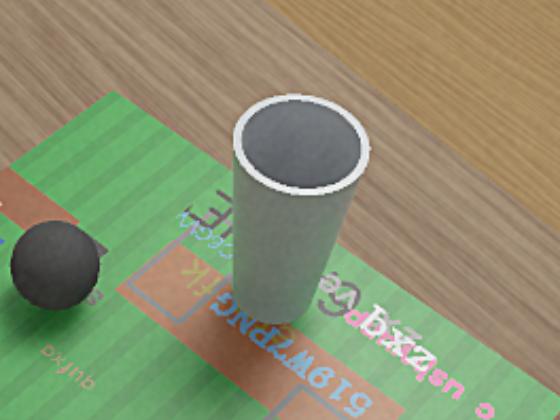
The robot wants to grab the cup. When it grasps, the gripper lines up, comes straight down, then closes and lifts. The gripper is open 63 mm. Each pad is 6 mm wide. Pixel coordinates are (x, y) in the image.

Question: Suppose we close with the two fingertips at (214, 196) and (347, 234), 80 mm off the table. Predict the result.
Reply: It's held firmly, and lifts cleanly.
